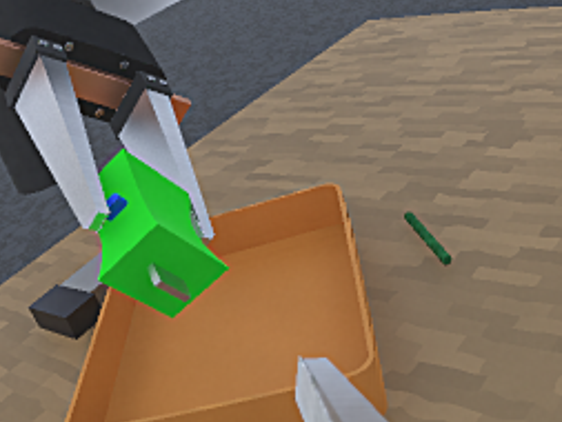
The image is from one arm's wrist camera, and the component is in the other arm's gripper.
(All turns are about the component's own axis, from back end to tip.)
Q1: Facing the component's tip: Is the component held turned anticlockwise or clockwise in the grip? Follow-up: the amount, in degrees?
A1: clockwise, 17 deg
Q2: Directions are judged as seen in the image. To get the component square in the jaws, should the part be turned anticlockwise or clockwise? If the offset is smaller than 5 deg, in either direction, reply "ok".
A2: anticlockwise
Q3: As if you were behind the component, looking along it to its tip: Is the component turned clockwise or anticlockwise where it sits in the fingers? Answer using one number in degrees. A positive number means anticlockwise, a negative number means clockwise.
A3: 17
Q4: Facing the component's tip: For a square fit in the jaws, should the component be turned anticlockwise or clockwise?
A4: anticlockwise
